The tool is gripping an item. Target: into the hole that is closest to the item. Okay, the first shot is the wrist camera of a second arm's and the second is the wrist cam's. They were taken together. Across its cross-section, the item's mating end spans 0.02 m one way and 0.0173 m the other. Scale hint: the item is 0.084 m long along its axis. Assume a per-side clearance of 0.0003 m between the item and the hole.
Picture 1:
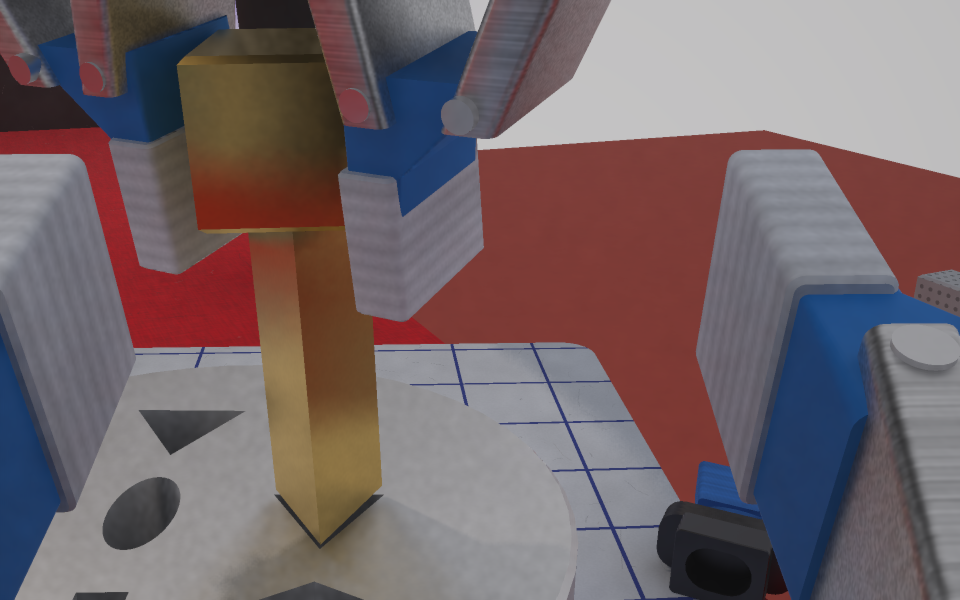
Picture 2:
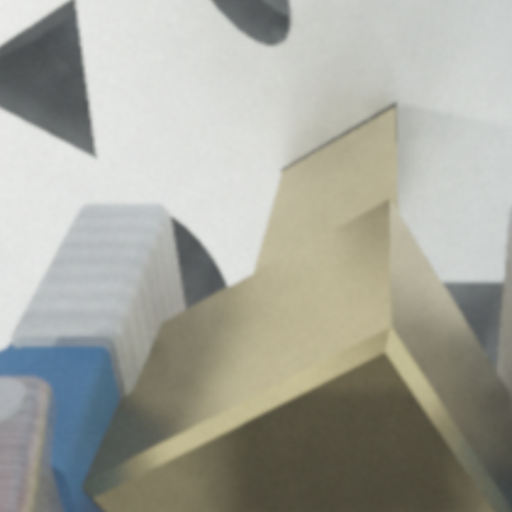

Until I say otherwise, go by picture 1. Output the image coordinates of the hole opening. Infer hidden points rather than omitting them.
(326,511)

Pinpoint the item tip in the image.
(326,507)

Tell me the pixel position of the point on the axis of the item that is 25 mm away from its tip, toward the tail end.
(316,387)

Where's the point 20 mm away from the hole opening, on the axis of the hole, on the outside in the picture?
(324,413)

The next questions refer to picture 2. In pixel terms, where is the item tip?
(358,170)

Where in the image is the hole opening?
(358,170)

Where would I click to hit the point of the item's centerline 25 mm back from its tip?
(352,236)

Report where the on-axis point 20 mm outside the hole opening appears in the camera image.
(354,209)

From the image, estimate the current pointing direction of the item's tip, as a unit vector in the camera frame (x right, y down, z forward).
[-0.02, -0.50, 0.87]

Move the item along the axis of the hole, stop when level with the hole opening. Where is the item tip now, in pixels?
(358,169)

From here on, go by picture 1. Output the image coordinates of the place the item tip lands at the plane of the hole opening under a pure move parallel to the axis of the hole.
(326,511)

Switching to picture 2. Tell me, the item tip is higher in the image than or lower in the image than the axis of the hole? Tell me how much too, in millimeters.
0.1 mm higher

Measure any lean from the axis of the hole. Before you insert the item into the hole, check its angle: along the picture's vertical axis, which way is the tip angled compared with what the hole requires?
Up

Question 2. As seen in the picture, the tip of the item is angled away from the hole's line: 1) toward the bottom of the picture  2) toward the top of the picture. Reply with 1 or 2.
2

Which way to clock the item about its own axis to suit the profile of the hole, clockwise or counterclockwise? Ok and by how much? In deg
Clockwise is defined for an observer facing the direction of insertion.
0.0°

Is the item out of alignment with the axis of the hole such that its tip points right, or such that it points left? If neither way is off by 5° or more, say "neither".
neither
